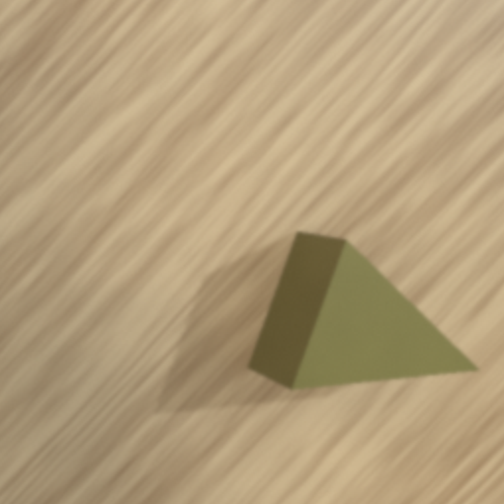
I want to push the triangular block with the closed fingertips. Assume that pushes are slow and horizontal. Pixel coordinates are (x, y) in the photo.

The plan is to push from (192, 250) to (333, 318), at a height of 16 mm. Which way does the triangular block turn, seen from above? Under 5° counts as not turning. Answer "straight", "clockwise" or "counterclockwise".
straight

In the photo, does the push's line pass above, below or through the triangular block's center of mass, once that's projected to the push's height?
Through it
